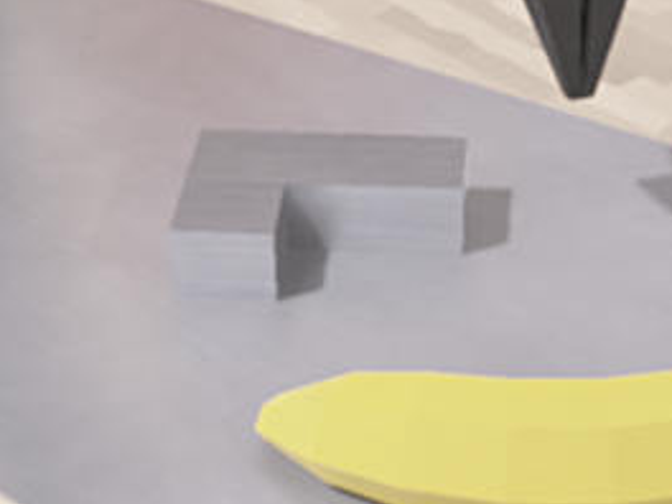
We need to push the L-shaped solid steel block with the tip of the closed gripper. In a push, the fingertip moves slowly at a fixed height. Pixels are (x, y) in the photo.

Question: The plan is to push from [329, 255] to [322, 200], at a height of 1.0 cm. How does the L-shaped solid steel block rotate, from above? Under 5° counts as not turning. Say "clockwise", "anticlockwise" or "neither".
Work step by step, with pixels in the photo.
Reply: In the photo, it goes mostly up.
The center of mass is at [305, 202].
The push's line passes right of the center of mass.
Pushing up, right of the center of mass, turns it counterclockwise.
Answer: anticlockwise
